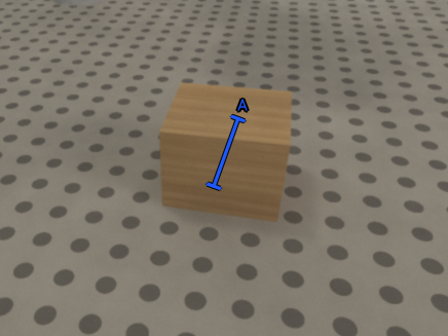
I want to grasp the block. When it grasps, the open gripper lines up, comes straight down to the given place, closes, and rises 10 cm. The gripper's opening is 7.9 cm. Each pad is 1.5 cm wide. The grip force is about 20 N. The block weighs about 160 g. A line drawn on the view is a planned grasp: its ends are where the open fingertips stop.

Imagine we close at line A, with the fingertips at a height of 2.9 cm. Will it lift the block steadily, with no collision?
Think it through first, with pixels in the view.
Open fingertips: (213, 186) and (238, 118)
Way in: clear.
The fingers overlap it by 2.9 cm from their tips.
Width at the pads: 6.4 cm
Once gripped, the pads press on it about 5° from head-on.
Weight: about 160 g
Center of mass: (226, 148), 0.1 cm horizontally from the middle of where it's gripped
The pads can hold that.
Answer: Yes.
